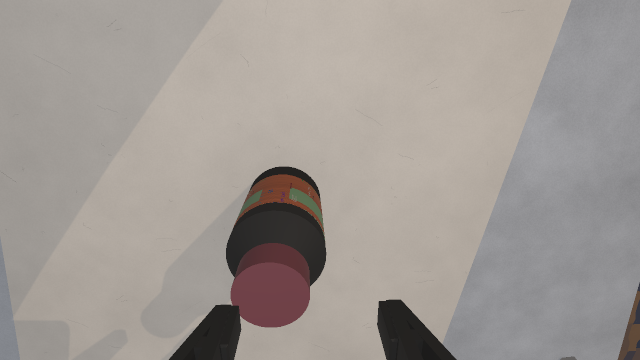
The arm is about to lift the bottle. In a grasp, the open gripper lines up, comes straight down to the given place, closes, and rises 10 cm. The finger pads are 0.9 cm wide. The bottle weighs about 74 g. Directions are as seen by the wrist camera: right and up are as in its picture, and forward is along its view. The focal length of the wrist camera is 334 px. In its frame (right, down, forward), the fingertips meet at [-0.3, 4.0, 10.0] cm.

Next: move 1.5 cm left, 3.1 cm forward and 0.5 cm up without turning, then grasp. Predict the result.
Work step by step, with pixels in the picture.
Open fingertips: [220, 271] and [325, 268]
Their height above the table: 7.2 cm
Way in: clear.
The fingers overlap it by 1.4 cm from their tips.
Width at the pads: 2.7 cm
Once gripped, the pads press on it head-on.
Weight: about 74 g
Center of mass: [280, 230], 0.1 cm horizontally from the middle of where it's gripped
The pads can hold that.
Answer: It's held firmly, and lifts cleanly.

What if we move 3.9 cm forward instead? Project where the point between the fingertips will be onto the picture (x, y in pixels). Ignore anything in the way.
[312, 276]

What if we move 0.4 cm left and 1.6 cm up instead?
[294, 262]
